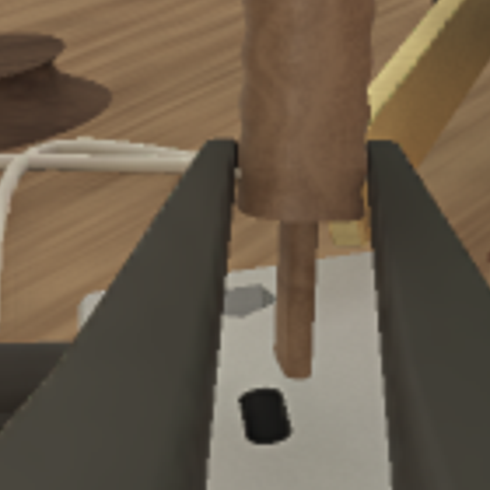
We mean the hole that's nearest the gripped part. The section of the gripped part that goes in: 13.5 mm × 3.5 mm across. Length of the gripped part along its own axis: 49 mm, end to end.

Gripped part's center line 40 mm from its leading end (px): [306, 55]
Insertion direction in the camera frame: [0.10, 0.94, 0.33]
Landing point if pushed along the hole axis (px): [297, 412]
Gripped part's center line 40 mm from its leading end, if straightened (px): [256, 67]

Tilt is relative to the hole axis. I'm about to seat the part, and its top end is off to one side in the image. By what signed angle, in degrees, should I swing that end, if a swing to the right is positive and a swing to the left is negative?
-9°

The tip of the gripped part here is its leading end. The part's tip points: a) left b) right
a

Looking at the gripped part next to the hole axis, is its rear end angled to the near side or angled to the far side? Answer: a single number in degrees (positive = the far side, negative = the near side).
10
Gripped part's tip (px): [292, 365]

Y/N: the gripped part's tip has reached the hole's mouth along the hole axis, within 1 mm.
No
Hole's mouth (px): [264, 415]
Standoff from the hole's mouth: 6.8 mm
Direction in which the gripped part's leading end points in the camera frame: [-0.04, 0.99, 0.15]
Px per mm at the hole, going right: 7.7
